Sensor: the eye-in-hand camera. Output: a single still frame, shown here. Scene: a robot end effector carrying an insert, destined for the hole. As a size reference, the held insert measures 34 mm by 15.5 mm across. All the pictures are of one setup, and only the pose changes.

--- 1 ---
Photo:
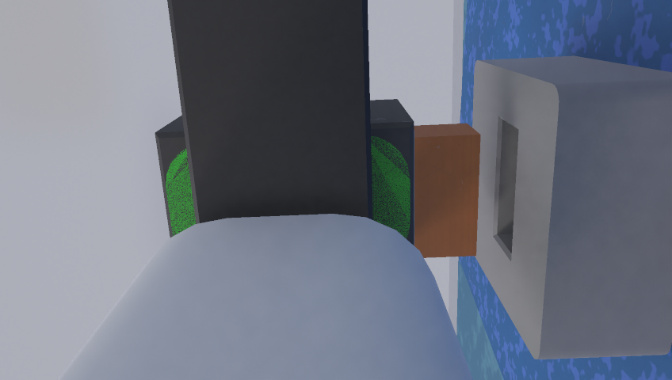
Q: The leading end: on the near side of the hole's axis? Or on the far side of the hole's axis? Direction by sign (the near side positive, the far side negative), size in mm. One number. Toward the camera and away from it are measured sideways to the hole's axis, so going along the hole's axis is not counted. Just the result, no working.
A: 0.0
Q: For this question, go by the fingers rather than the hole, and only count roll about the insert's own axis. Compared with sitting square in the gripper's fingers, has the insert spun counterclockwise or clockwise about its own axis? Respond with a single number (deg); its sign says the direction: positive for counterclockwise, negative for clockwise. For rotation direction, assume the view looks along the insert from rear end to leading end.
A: 0
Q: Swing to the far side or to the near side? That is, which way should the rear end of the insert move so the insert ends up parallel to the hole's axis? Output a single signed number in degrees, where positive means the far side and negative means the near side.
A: 0
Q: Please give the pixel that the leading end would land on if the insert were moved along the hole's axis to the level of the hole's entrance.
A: (504, 187)

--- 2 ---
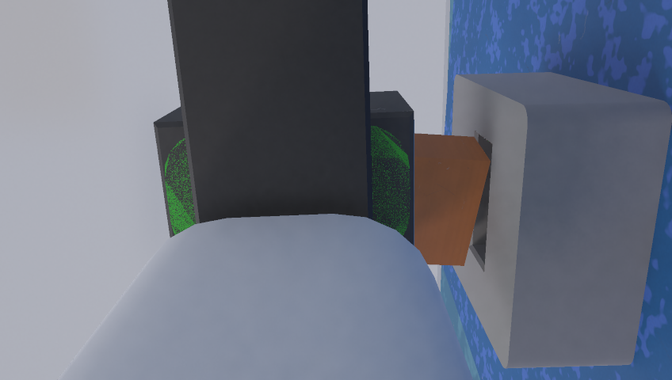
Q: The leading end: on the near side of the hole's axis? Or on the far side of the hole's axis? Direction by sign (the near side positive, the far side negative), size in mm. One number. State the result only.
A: +0.1
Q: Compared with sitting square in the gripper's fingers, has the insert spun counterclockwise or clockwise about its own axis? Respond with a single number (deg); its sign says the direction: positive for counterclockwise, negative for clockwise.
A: -12
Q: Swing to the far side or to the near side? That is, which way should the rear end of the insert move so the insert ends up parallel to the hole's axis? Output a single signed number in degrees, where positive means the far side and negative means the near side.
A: +5
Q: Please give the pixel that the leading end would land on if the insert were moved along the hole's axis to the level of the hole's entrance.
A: (479, 201)

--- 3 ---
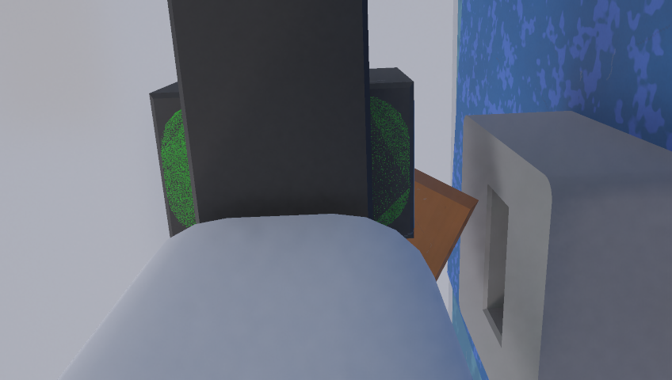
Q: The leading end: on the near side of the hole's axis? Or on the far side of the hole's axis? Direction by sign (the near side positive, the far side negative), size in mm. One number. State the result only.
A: -2.5
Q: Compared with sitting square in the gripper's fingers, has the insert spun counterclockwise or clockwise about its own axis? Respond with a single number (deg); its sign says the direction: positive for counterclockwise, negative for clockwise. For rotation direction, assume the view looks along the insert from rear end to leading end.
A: +11
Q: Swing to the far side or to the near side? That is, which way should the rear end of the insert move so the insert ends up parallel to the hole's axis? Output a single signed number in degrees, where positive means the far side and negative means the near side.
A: -13
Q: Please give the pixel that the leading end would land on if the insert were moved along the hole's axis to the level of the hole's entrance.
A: (491, 259)
